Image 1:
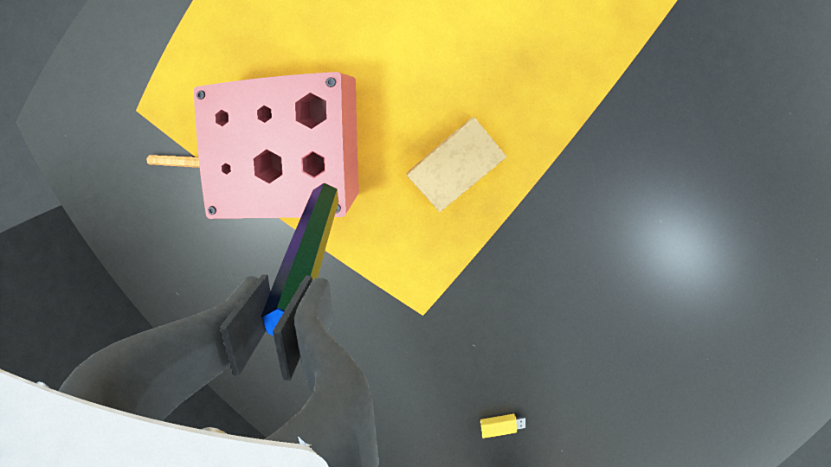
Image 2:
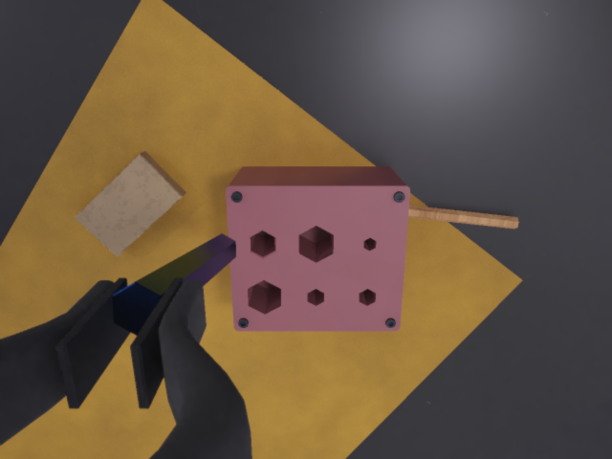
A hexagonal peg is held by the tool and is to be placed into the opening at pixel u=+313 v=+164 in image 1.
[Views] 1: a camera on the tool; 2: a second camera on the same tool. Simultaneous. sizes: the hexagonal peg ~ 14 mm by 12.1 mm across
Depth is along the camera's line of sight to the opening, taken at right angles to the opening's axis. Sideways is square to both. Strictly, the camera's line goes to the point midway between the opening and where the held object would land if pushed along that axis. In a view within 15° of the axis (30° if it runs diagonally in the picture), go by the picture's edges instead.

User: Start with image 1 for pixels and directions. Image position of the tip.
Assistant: (325, 195)

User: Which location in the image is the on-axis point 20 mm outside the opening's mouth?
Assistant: (303, 171)

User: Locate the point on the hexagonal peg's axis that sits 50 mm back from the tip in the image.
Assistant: (305, 252)

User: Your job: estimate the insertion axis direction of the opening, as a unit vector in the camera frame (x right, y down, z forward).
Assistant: [0.00, -0.33, 0.94]

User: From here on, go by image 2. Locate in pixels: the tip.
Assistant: (222, 248)

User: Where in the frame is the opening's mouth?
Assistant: (262, 244)

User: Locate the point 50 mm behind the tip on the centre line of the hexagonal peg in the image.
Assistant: (187, 273)

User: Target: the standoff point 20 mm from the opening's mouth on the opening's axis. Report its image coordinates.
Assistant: (258, 259)

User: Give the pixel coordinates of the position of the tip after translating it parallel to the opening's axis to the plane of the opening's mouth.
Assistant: (233, 225)

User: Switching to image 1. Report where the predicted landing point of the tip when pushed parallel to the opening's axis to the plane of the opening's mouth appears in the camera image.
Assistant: (338, 181)

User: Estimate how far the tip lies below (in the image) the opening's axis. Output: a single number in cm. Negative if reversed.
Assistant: 1.00

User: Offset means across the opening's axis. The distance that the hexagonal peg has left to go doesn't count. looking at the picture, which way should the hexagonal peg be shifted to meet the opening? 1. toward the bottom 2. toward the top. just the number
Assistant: 2

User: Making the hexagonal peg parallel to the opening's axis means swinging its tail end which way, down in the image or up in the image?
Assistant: up

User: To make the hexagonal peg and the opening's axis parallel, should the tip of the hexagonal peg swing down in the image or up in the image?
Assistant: down

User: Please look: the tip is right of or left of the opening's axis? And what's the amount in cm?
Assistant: right, 1.42 cm

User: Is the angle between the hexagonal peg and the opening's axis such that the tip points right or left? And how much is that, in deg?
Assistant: left, 3°

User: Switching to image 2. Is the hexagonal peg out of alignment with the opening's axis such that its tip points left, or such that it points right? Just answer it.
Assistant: right
